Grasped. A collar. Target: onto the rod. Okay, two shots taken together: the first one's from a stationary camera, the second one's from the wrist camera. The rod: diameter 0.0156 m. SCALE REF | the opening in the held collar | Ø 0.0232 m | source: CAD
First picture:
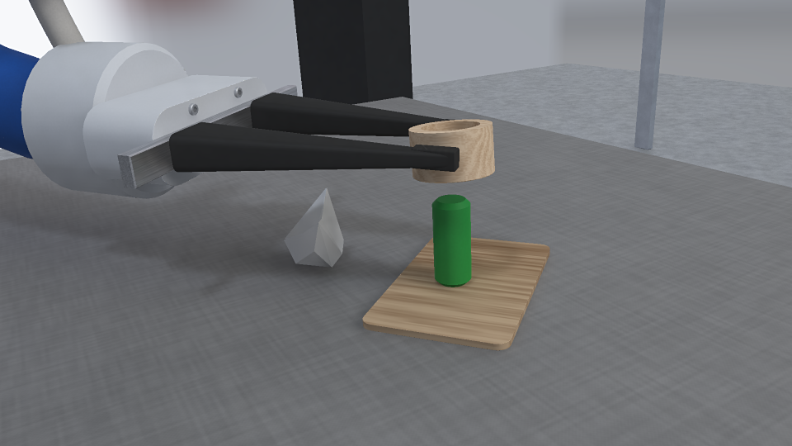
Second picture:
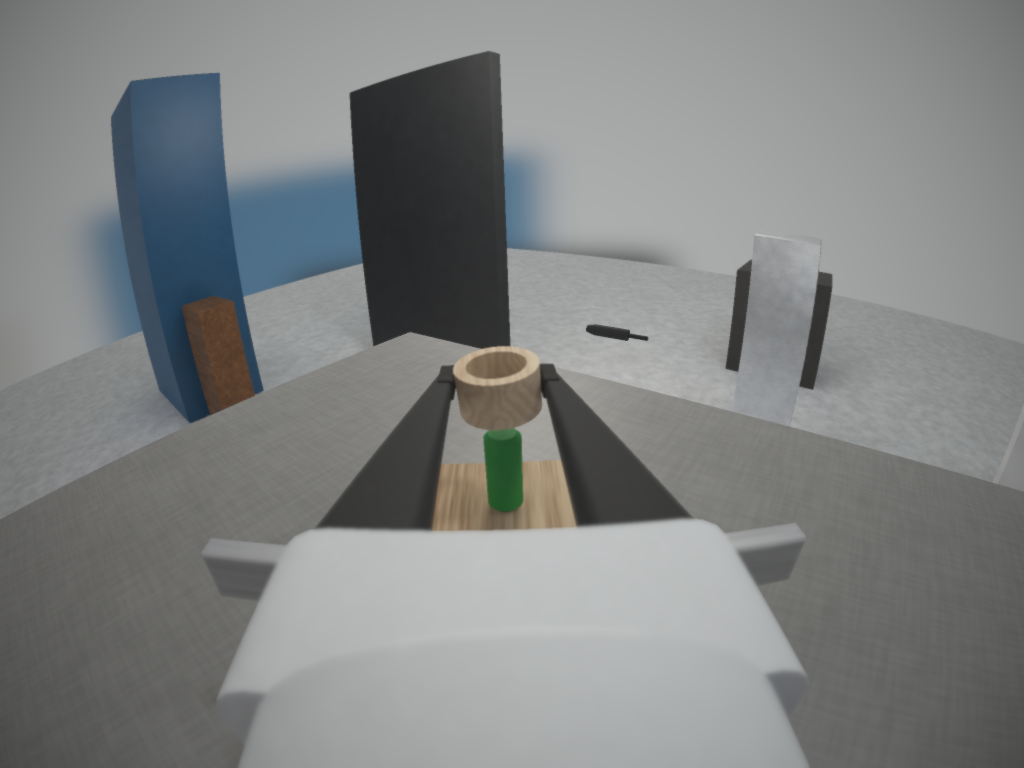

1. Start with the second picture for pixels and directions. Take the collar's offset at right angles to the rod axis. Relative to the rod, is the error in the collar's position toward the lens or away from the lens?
Away from the lens
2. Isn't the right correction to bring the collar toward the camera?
Yes
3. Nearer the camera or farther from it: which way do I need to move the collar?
Nearer the camera.
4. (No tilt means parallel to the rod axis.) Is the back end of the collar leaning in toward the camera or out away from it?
toward
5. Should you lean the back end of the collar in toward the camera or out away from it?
away
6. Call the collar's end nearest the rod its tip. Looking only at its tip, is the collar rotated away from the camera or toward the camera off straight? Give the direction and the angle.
Away from the camera, 4°
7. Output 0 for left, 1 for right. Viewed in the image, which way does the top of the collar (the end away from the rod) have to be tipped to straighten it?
1
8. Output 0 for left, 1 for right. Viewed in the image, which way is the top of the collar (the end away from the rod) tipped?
0
